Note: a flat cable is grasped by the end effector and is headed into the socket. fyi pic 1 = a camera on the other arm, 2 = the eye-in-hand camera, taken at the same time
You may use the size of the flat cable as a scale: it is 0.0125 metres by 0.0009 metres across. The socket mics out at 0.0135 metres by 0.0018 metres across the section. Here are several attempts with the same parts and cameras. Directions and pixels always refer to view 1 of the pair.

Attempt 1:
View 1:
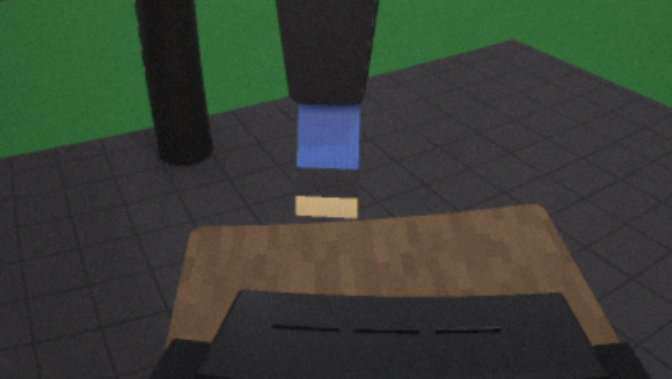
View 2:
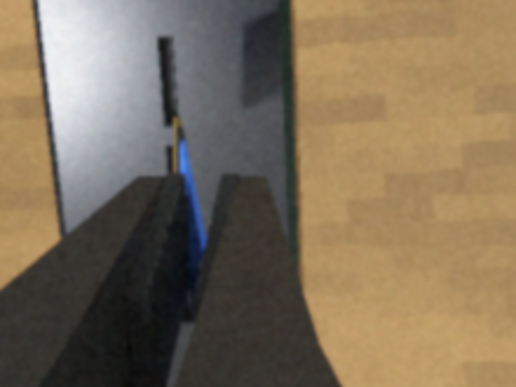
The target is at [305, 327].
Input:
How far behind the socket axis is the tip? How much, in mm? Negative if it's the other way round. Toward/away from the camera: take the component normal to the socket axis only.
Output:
+3.3
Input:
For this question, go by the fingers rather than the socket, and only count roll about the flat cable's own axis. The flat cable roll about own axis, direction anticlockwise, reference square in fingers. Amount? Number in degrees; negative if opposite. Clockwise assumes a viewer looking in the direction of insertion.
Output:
-3
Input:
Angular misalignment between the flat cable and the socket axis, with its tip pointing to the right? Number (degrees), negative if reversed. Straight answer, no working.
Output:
-1
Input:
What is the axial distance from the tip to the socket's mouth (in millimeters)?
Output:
24.2

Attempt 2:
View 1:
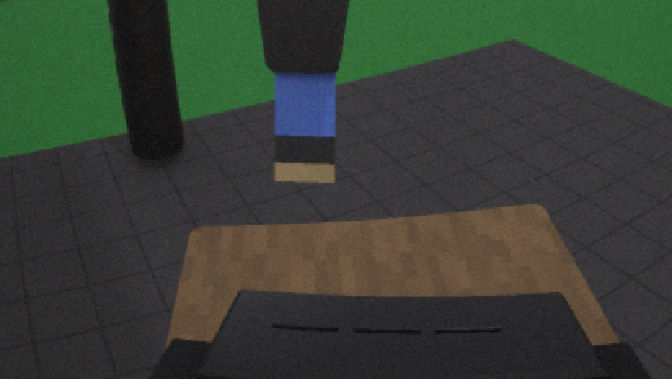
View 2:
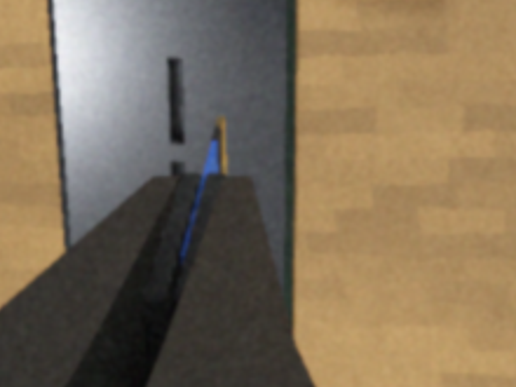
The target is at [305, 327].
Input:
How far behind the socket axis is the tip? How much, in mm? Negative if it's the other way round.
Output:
+9.7
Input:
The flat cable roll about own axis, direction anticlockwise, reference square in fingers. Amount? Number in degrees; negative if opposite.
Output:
0
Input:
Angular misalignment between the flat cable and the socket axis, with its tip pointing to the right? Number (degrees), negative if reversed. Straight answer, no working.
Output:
0
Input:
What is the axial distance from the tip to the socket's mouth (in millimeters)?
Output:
29.8

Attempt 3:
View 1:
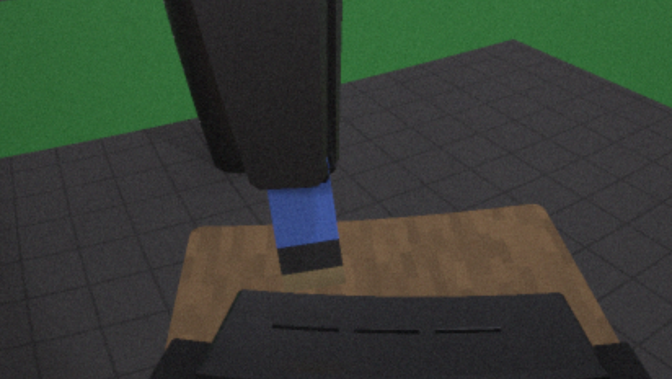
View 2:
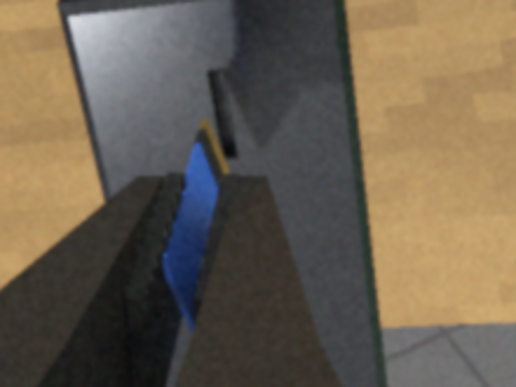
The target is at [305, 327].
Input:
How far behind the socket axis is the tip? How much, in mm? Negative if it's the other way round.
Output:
-0.2
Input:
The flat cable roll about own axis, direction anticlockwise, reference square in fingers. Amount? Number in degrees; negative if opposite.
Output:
+19
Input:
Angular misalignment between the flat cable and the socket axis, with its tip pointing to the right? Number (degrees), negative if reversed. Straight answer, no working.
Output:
+8
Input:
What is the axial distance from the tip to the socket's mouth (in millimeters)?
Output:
9.7

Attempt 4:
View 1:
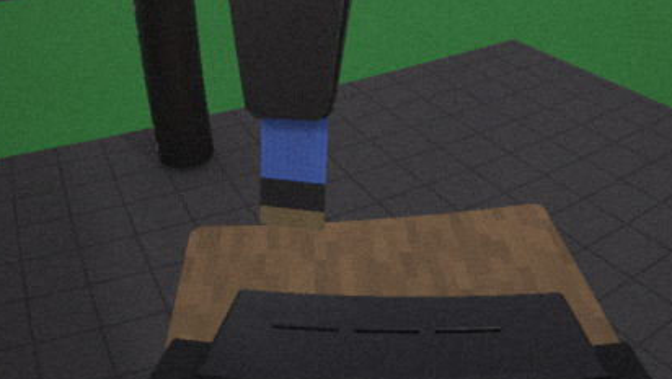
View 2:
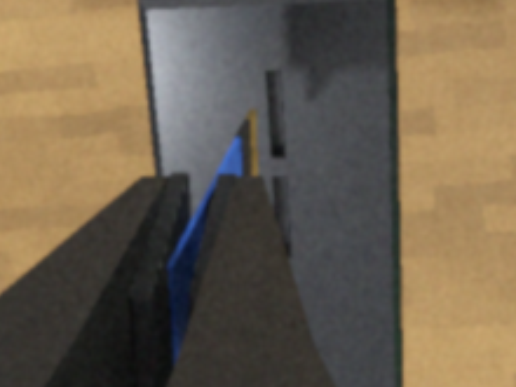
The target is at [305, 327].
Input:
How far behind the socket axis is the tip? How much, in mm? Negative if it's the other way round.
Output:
-1.5
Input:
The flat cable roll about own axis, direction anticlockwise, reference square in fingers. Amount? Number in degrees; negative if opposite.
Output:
0
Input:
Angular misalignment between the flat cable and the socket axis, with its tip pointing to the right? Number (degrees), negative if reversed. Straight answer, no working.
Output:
-2
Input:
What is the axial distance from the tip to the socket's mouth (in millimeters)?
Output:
23.8

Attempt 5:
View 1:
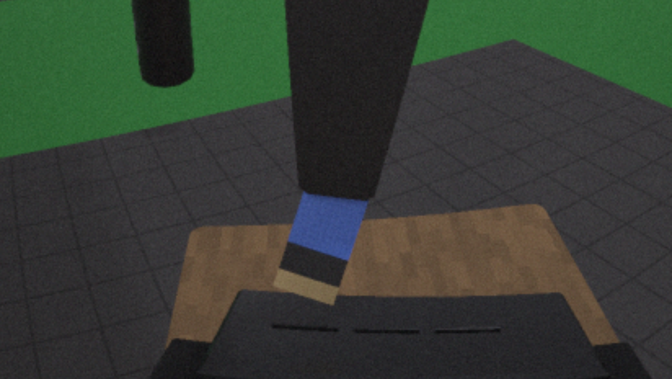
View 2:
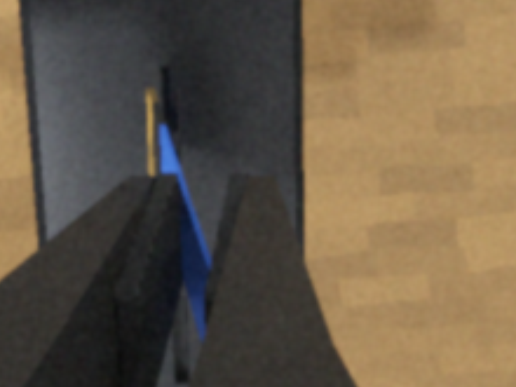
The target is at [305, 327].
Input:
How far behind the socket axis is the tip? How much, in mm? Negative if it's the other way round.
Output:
-2.8
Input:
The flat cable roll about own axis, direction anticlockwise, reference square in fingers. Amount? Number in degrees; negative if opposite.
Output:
-3
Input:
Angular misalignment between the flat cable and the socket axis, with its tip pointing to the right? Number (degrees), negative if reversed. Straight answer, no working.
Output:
-18
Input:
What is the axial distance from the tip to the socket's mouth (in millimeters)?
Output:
9.1

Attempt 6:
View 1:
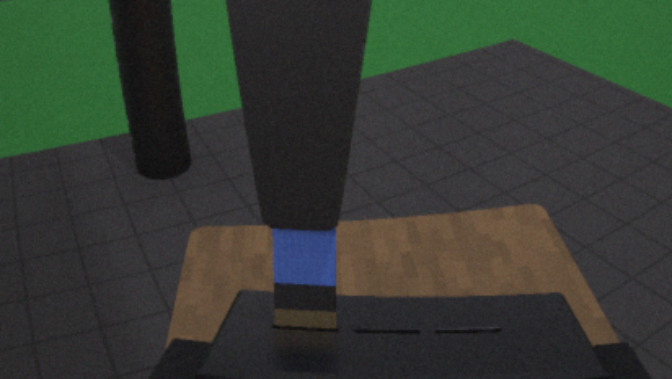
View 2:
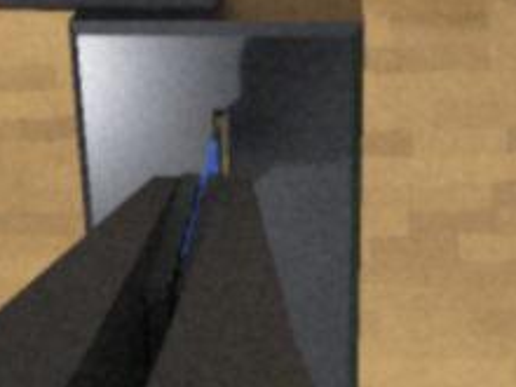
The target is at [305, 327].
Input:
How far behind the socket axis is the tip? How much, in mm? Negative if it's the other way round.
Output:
0.0
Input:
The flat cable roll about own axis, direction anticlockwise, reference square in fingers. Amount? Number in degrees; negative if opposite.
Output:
0
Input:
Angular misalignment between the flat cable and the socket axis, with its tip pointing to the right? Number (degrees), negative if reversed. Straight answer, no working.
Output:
0
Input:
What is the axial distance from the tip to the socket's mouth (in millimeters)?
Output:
0.4
